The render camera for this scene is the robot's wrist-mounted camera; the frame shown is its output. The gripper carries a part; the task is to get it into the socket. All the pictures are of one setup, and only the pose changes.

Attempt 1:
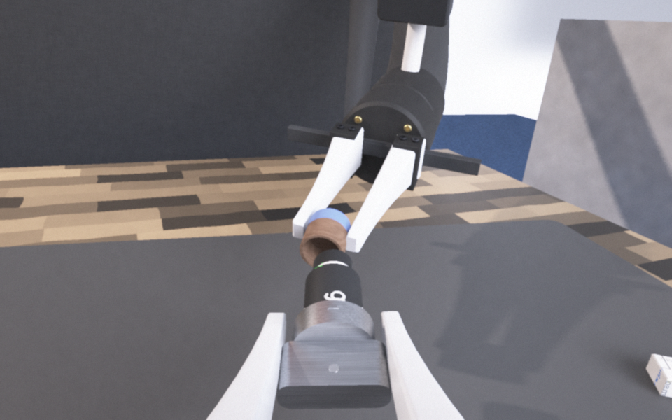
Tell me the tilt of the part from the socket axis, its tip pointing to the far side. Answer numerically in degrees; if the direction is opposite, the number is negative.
3
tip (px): [333, 264]
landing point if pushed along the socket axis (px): [339, 242]

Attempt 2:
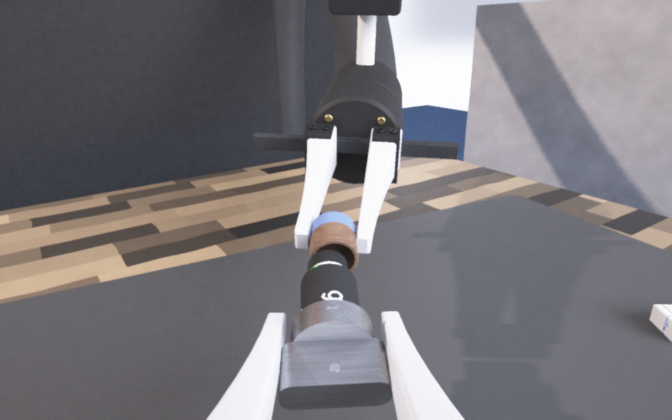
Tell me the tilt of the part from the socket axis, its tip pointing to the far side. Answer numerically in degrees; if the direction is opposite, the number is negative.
0
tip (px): [327, 264]
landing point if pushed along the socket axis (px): [327, 259]
